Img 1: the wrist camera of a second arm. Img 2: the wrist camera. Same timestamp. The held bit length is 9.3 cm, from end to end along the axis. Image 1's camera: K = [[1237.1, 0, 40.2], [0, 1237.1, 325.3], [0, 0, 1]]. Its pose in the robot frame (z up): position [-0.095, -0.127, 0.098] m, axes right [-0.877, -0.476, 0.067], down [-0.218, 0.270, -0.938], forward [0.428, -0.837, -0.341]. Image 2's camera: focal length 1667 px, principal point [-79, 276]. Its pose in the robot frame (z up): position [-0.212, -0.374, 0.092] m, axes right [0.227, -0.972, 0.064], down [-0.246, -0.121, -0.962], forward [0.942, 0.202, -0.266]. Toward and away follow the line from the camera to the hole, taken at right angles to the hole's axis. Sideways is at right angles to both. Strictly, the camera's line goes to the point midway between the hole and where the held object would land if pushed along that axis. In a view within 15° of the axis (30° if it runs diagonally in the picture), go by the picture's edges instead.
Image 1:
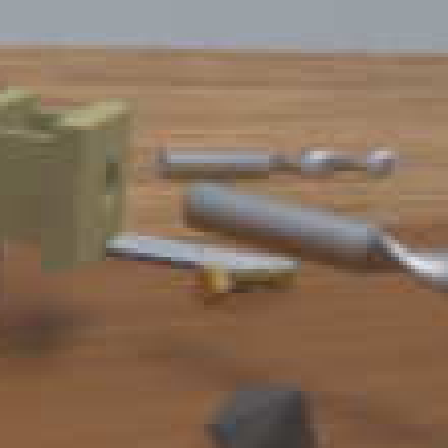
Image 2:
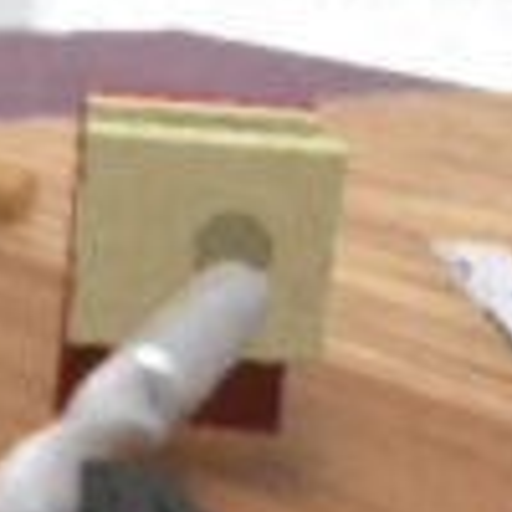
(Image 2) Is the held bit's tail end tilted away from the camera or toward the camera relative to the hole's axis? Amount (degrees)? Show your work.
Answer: Leading end at [232, 299]
50 mm back along its center line: [115, 422]
If it were straight, that would be at [281, 440]
The difference has a component of 58.7 px toward the camera
At about 9.59 px/mm, that's 58.7 / 9.59 = 6.1 mm
Its tail end leans asin(6.1 / 50) = 7° that way, so its leading end points away from the camera
So: Toward, 7°

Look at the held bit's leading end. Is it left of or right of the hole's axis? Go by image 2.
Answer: Left
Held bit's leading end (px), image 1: [192, 203]
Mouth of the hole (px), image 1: [110, 183]
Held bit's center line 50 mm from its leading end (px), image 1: [415, 262]
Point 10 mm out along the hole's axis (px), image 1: [154, 190]
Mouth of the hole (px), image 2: [231, 253]
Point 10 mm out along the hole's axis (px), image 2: [239, 272]
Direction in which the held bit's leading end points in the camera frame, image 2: [0.40, -0.23, 0.89]
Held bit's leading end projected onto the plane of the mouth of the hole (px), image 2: [220, 261]
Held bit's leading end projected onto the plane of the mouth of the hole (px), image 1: [108, 191]
